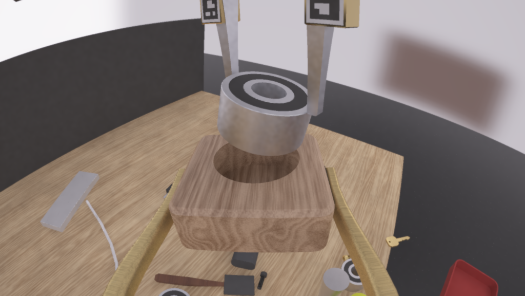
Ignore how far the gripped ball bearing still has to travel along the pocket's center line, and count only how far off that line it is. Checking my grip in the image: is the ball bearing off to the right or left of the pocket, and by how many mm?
Right, 3.2 mm
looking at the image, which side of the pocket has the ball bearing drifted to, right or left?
right
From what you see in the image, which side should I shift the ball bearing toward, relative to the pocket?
The left
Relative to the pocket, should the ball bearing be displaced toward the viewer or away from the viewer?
Toward the viewer
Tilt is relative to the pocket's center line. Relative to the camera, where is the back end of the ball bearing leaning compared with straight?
Toward the camera
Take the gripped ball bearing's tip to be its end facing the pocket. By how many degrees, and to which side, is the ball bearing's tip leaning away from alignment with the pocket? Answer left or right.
12 degrees, left
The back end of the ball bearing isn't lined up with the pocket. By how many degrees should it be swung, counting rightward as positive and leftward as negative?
-12°
